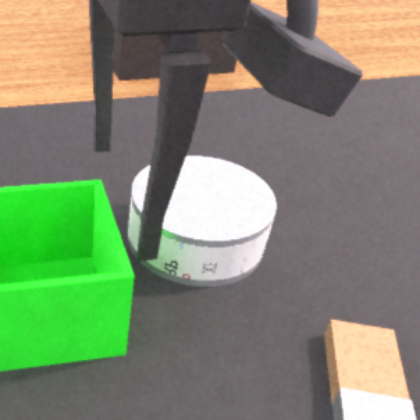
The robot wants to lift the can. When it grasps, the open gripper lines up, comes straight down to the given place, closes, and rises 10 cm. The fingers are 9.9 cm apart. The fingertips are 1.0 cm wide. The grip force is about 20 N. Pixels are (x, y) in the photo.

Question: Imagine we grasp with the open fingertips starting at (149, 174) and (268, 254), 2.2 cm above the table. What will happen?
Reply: It's held firmly, and lifts cleanly.
